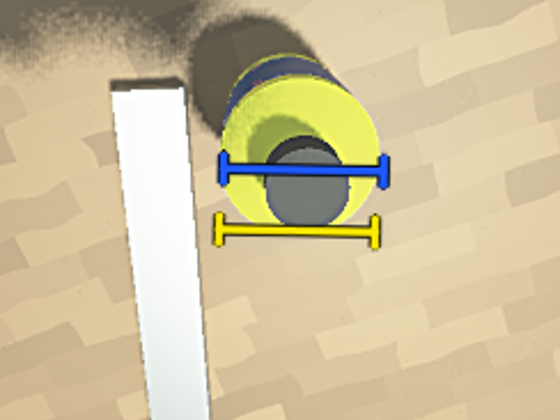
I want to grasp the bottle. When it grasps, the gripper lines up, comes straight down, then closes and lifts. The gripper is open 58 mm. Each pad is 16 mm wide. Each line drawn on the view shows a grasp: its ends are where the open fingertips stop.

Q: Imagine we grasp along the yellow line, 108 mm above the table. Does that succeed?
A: No
